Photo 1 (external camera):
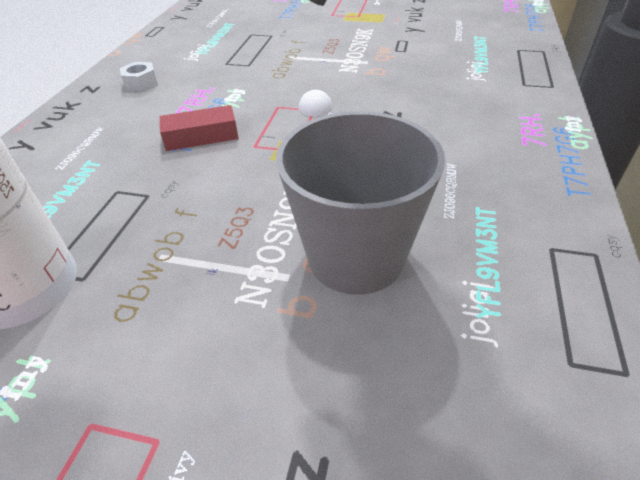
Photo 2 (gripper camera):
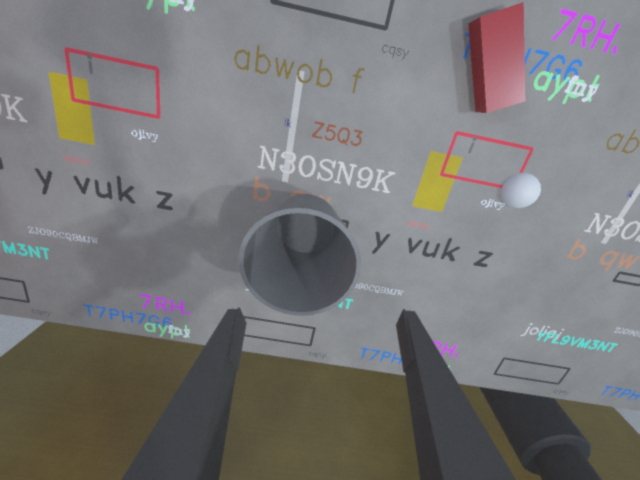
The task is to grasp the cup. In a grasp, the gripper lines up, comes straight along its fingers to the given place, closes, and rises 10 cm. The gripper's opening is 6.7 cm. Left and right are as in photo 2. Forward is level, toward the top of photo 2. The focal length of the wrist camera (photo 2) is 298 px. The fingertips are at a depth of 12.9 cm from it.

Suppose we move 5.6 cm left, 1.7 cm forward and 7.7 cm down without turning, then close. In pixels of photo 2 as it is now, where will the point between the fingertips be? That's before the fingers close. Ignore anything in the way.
(234, 216)

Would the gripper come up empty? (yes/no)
yes

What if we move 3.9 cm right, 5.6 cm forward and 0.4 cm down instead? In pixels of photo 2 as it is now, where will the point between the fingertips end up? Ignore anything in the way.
(428, 187)

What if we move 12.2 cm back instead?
(320, 478)

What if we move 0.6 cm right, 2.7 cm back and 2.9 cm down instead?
(332, 320)

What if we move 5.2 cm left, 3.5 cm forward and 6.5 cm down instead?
(232, 195)
